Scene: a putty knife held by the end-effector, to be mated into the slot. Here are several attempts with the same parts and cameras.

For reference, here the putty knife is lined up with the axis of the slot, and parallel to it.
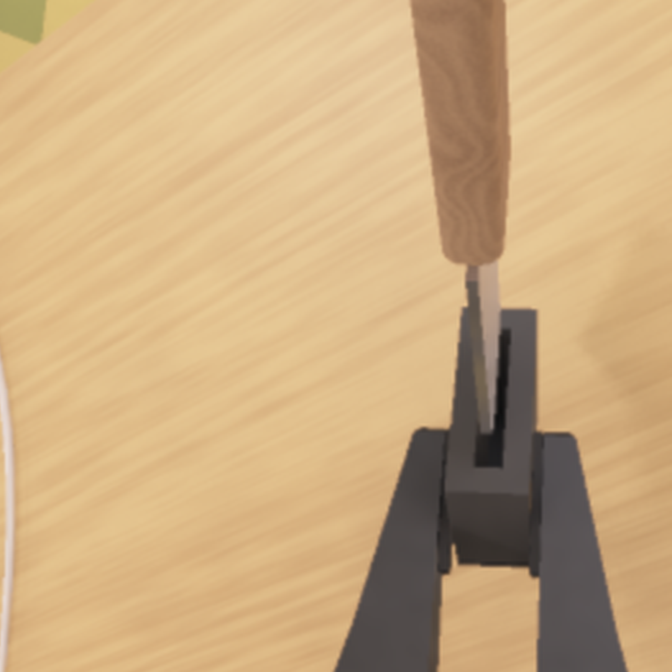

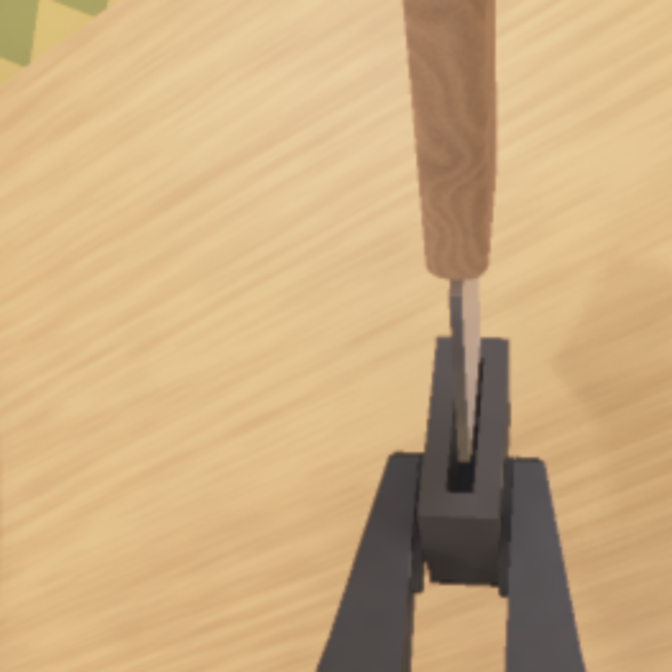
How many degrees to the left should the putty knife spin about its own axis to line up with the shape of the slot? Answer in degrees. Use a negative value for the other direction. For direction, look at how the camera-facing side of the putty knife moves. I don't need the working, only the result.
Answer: 0

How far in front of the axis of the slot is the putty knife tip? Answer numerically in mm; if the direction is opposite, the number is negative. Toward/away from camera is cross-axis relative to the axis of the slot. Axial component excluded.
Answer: 6.1

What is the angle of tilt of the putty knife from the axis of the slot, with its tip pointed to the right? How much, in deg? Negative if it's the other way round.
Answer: -1

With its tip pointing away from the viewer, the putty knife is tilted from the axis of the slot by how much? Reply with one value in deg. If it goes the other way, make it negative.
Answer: -3

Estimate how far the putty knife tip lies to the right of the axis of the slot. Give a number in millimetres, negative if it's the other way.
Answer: 1.1
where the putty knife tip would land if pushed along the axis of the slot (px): (473, 449)
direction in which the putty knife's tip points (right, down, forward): [0.00, 0.61, 0.79]
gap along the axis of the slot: 12.0 mm

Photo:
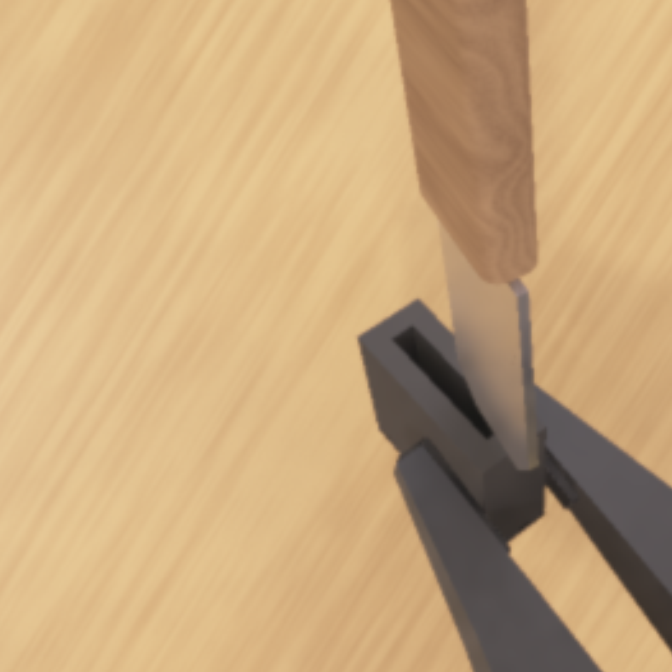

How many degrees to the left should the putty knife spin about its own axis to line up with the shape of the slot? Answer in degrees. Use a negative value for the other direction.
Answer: -11

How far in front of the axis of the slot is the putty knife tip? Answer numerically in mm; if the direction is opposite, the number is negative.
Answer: 15.0

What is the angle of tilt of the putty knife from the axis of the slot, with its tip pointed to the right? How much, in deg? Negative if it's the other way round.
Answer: 1

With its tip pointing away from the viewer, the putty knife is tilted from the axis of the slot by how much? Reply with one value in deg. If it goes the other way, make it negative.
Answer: -2

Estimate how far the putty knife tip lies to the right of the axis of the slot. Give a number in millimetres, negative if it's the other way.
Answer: 8.4
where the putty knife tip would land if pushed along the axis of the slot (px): (499, 444)
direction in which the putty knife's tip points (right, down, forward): [0.06, 0.64, 0.77]
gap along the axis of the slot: 3.1 mm

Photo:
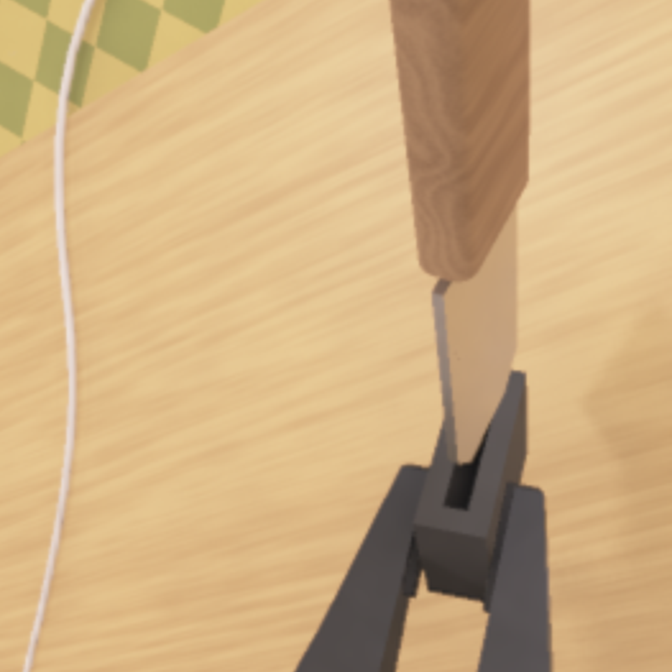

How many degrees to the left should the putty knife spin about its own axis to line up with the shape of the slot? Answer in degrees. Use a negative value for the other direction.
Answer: -10

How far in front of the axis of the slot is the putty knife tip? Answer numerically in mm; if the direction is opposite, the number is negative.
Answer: 12.0

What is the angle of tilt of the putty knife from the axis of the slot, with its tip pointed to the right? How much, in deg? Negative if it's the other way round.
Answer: -1

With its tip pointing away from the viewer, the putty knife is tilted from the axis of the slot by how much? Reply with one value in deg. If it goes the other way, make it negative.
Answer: -2

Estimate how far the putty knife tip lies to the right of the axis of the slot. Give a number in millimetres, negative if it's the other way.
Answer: 2.8
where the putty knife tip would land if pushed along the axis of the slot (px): (490, 495)
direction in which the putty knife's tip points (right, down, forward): [0.02, 0.62, 0.78]
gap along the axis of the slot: 27.6 mm

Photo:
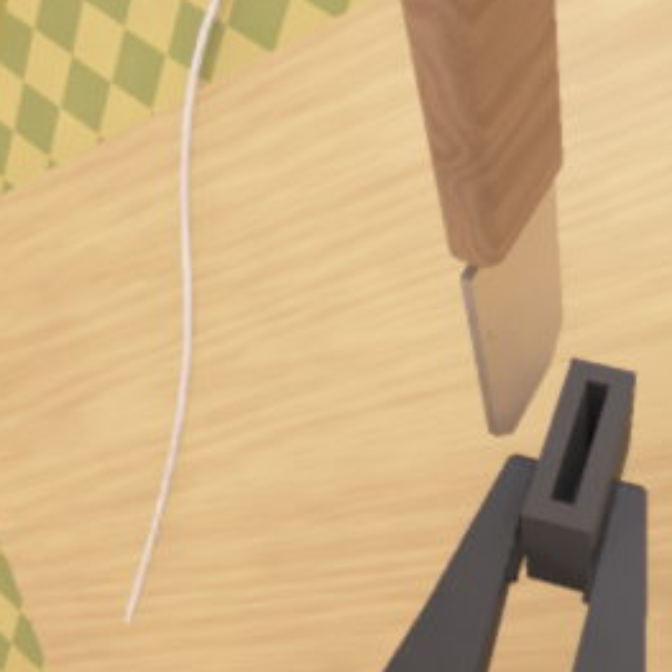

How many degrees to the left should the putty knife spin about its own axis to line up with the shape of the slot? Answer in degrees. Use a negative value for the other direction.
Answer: -9

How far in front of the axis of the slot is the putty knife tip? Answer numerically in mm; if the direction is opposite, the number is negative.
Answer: 9.1

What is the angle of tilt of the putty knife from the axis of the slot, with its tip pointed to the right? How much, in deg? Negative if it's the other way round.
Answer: 2

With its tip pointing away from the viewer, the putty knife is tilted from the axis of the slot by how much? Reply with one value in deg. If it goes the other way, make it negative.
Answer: -1

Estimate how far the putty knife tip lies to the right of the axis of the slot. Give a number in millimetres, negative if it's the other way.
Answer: -9.8
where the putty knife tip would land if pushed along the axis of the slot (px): (535, 479)
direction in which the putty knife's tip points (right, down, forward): [0.08, 0.58, 0.81]
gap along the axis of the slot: 33.4 mm

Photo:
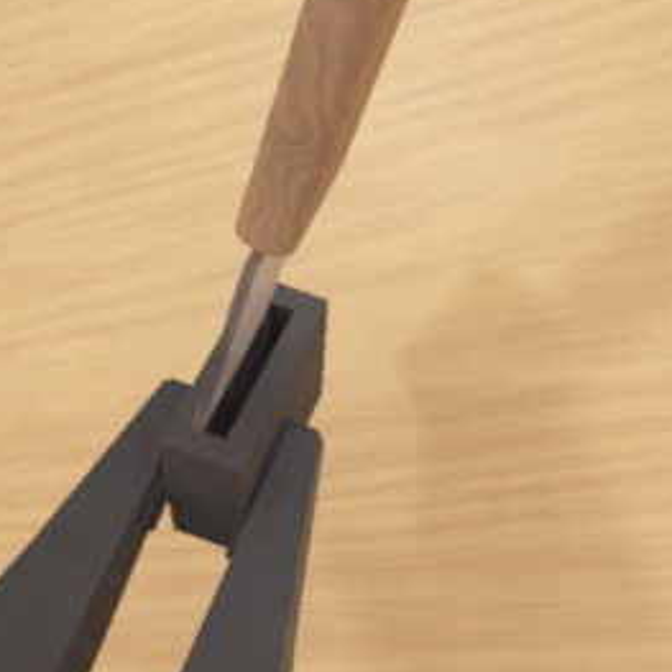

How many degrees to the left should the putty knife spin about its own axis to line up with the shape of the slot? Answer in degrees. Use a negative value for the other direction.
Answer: 1

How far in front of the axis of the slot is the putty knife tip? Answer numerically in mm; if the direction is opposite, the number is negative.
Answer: 5.7

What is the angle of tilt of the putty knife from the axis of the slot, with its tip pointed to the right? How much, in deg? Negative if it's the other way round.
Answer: -12

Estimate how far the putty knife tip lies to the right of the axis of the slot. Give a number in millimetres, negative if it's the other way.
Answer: -5.1
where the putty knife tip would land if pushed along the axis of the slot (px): (220, 396)
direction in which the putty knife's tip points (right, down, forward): [-0.37, 0.57, 0.73]
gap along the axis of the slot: 1.3 mm

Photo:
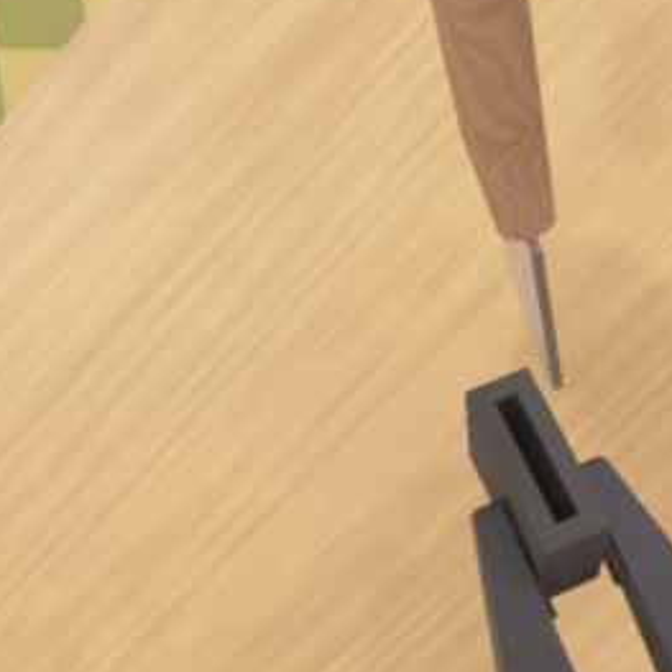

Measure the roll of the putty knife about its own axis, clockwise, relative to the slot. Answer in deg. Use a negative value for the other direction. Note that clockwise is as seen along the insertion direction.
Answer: 7

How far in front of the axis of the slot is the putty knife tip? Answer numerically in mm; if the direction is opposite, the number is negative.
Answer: -9.5

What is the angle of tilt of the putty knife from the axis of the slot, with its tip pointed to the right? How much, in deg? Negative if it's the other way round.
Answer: 7

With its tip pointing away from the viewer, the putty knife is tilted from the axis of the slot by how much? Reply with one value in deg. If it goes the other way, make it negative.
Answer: 1

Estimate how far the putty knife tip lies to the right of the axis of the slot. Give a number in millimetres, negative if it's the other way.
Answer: -0.7
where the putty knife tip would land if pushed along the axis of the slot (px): (535, 414)
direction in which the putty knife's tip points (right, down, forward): [0.12, 0.50, 0.86]
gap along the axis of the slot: 28.9 mm

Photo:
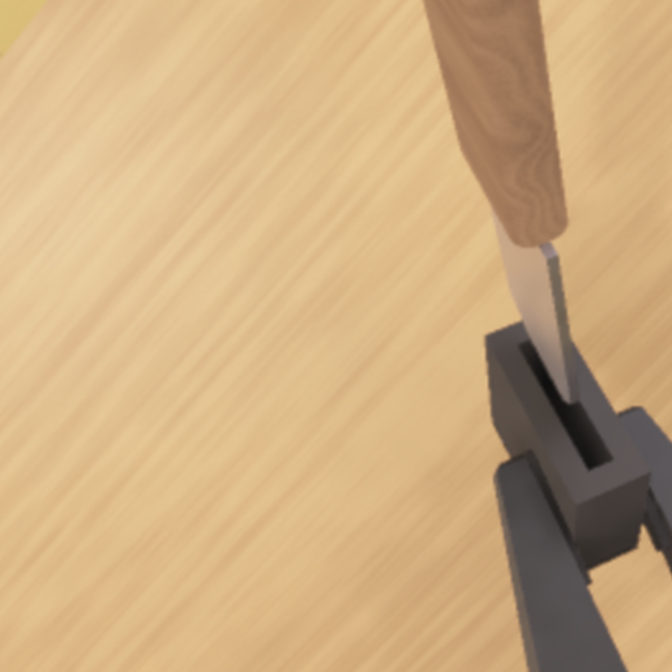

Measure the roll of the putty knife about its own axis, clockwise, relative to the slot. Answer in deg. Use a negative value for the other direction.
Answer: 1

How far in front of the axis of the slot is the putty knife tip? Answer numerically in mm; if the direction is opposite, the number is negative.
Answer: -5.6

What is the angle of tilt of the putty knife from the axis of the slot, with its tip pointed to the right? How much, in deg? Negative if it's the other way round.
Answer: 5

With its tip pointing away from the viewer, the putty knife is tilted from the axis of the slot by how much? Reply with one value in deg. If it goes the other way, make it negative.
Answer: 3

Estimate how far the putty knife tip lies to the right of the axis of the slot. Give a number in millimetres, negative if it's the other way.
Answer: -3.0
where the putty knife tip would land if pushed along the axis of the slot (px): (548, 373)
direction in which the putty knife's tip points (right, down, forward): [0.13, 0.53, 0.84]
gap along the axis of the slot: 3.1 mm
